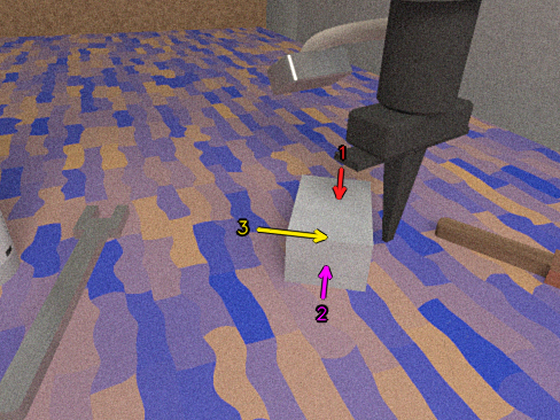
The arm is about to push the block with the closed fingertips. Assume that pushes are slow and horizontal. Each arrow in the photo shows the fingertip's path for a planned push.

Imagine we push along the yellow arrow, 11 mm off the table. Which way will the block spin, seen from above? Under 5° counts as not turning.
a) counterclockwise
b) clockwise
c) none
c
